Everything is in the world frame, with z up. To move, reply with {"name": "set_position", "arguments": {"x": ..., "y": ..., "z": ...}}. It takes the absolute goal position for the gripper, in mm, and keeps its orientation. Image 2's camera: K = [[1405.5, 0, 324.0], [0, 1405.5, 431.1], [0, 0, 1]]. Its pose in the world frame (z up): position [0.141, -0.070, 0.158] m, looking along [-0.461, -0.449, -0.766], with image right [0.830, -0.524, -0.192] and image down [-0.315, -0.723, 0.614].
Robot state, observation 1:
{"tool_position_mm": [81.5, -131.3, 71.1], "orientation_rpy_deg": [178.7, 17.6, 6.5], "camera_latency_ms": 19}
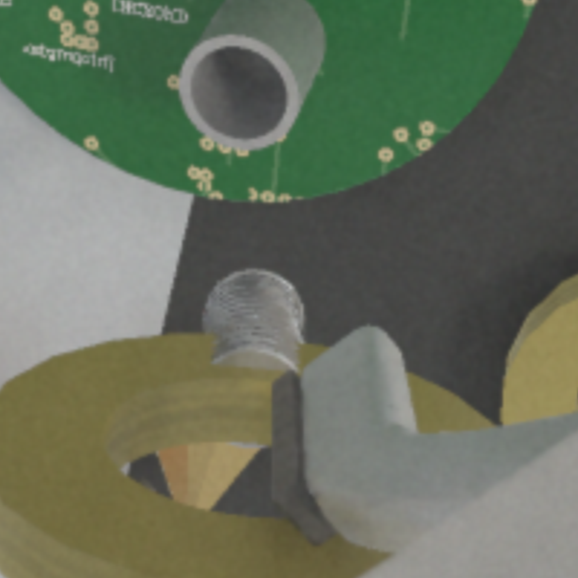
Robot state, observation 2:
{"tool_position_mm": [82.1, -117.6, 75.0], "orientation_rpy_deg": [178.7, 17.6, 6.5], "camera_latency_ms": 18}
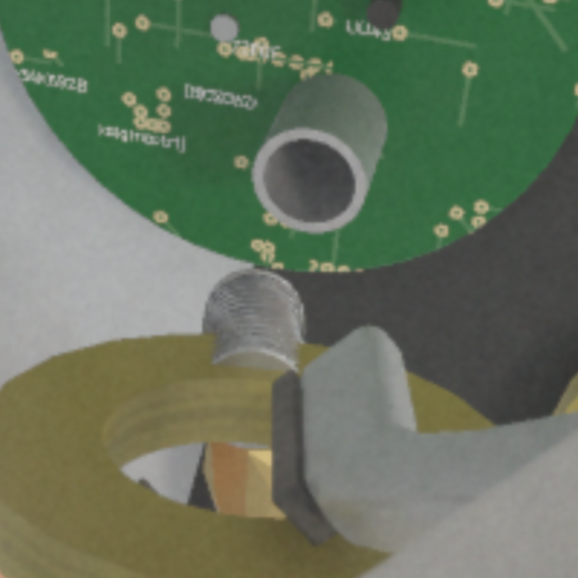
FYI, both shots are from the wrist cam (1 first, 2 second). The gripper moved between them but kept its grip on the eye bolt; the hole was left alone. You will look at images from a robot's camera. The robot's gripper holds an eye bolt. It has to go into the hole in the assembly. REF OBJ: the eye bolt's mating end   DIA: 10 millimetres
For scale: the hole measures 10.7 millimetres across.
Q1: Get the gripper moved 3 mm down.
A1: {"name": "set_position", "arguments": {"x": 82.1, "y": -117.6, "z": 72.0}}
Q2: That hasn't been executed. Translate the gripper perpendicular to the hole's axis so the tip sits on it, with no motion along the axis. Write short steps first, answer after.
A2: Now at [82.1, -117.6, 75.0]
Move by [-0.2, -0.1, 0.0]
x: 82.1 - 0.2 = 81.9
y: -117.6 - 0.1 = -117.7
z: 75.0 + 0.0 = 75.0
Final answer: {"name": "set_position", "arguments": {"x": 81.9, "y": -117.7, "z": 75.0}}
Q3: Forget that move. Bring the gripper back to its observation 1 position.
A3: {"name": "set_position", "arguments": {"x": 81.5, "y": -131.3, "z": 71.1}}
